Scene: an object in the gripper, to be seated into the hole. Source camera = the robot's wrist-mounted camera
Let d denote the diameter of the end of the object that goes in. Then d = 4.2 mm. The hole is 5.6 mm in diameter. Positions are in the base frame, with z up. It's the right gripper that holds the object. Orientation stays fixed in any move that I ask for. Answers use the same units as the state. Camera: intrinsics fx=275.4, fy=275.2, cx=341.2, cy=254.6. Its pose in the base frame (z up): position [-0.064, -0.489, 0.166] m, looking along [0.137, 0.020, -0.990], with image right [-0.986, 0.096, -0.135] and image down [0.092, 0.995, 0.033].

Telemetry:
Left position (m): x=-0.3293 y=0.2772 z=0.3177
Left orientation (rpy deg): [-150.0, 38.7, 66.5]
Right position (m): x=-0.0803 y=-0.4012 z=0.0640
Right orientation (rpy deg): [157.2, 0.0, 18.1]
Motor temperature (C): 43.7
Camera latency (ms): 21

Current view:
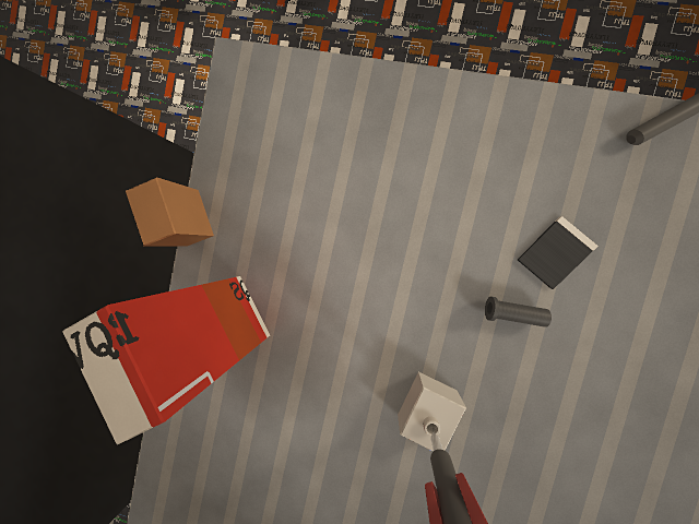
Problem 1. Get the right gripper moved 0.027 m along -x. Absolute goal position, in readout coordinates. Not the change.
x=-0.1073 y=-0.4012 z=0.0640

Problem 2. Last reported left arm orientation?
[-150.0, 38.7, 66.5]

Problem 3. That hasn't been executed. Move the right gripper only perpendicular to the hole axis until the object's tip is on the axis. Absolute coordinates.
x=-0.0802 y=-0.4018 z=0.0640
